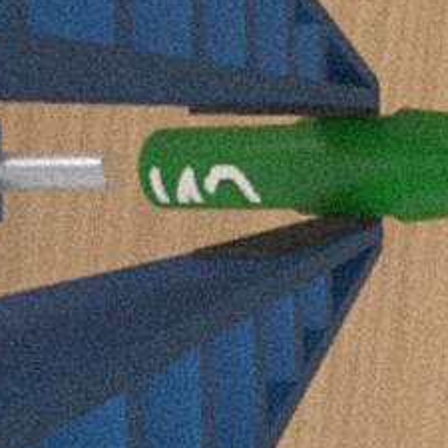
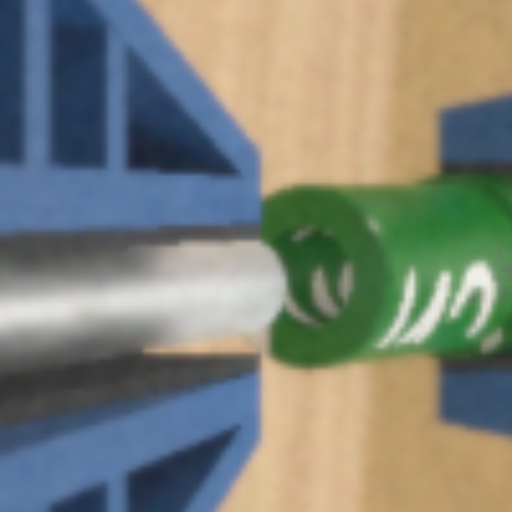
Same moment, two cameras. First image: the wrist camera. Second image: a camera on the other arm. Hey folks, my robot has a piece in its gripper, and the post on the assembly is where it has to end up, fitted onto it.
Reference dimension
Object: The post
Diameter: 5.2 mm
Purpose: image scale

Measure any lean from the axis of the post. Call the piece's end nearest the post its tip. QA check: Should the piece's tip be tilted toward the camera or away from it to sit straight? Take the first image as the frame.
The tip should be tilted 10° toward the camera.
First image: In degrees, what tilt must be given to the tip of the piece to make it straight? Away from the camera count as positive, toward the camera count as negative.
-10°
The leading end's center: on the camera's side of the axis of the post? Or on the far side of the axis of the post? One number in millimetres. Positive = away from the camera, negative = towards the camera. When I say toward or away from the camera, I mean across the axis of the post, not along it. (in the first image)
-1
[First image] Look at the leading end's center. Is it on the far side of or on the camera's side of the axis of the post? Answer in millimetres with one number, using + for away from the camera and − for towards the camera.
-1
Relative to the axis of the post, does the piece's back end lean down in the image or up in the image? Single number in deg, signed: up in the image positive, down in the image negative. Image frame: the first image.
0
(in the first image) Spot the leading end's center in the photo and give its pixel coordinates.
[165, 168]
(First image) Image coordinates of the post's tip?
[113, 170]
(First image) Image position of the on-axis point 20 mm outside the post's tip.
[253, 168]
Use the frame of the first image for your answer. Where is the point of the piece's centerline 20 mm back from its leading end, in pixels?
[296, 166]
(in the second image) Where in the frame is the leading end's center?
[305, 277]
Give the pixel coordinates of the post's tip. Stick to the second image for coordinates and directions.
[239, 285]
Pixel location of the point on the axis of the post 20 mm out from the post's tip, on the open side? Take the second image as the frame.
[329, 275]
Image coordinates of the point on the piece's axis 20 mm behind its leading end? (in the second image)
[438, 267]
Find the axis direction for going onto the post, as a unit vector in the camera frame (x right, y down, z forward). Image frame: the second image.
[-0.17, 0.00, -0.98]
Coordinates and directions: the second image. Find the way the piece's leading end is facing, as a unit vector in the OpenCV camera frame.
[-0.35, 0.01, -0.94]
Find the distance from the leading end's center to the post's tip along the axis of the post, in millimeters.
8
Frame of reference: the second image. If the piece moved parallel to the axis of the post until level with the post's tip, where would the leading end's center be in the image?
[265, 281]
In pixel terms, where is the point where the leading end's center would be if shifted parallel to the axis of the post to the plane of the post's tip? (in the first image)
[106, 169]
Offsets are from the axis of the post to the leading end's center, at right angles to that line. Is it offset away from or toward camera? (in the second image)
Toward
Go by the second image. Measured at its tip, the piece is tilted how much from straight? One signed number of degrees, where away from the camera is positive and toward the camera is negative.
+10°
